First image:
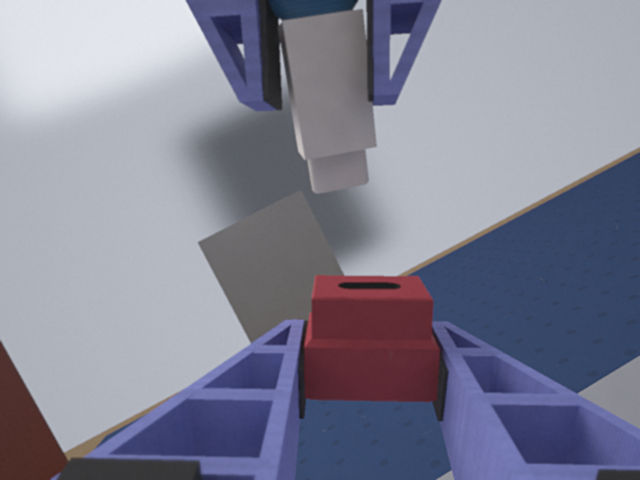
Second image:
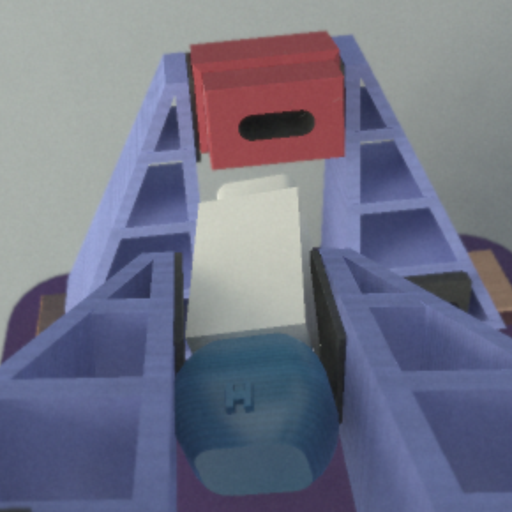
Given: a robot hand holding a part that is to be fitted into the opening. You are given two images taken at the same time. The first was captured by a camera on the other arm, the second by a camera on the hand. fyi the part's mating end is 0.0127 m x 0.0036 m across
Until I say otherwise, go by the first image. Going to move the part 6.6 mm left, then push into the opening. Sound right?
Not yet. That move goes the wrong way. Tilt the part's back end 8° right and 10° to the far side, pivoting on its tip. Turn it 11° clockwise, as seen from its back end. Shift the part 6.6 mm right. Then slide it straight in.
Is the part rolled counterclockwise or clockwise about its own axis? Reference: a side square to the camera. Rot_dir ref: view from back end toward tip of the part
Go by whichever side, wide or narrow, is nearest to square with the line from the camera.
counterclockwise
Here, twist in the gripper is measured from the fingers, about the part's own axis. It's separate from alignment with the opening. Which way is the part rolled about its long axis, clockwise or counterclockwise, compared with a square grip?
counterclockwise
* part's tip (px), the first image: (341, 187)
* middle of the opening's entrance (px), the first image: (369, 285)
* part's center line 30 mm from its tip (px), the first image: (320, 37)
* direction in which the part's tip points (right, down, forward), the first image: [0.15, 0.92, 0.37]
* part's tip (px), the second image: (256, 187)
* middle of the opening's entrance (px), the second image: (276, 125)
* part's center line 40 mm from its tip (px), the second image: (254, 407)
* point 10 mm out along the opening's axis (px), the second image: (285, 149)
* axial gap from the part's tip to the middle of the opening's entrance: 22.4 mm
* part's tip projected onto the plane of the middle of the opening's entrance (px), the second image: (241, 127)
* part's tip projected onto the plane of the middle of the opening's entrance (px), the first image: (340, 285)
